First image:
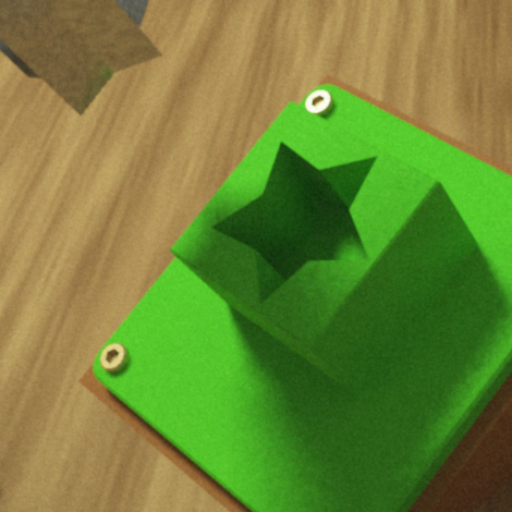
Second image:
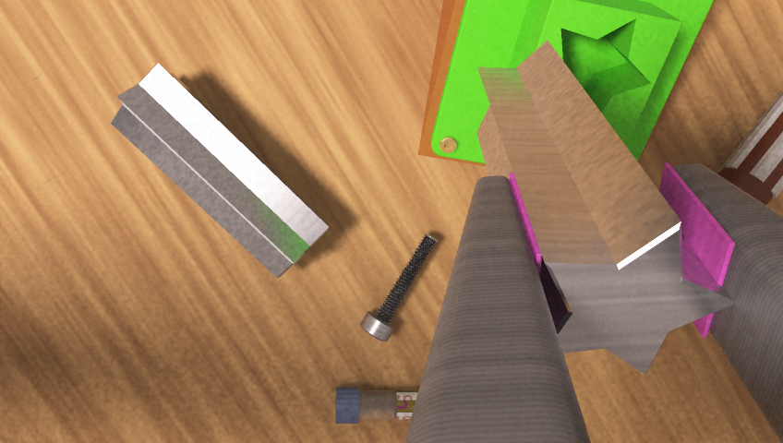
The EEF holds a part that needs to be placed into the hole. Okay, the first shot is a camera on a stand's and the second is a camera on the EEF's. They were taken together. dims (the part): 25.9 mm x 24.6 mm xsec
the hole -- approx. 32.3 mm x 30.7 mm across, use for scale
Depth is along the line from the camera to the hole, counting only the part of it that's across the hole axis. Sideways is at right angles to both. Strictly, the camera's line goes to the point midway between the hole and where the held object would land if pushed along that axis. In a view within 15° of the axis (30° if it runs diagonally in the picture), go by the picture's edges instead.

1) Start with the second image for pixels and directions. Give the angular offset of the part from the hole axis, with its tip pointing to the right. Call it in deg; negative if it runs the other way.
1.1
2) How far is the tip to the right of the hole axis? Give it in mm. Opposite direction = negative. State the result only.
-27.0
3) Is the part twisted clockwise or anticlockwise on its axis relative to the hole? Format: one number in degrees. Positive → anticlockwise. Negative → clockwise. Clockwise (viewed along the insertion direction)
15.3
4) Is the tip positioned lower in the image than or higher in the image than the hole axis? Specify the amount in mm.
Higher, 5.4 mm
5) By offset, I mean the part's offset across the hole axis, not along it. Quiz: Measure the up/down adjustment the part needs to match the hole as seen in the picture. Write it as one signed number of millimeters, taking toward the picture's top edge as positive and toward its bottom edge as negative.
-5.4 mm
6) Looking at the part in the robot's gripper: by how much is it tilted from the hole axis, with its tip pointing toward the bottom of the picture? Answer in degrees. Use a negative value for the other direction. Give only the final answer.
-0.2
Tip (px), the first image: [101, 47]
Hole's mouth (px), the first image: [298, 216]
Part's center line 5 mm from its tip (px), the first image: [83, 27]
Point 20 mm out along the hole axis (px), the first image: [246, 154]
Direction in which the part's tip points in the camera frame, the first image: [0.38, 0.43, 0.82]
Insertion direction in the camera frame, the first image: [0.36, 0.43, 0.83]
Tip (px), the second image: [524, 96]
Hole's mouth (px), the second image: [595, 72]
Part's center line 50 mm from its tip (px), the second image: [581, 214]
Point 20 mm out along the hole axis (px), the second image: [618, 99]
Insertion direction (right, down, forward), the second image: [-0.01, -0.55, 0.84]
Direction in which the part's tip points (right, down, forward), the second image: [0.01, -0.55, 0.83]
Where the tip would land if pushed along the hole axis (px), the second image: [501, 53]
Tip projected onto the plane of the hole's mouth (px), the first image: [197, 152]
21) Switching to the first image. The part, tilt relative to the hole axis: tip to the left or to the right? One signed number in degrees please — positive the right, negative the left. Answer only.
0.6
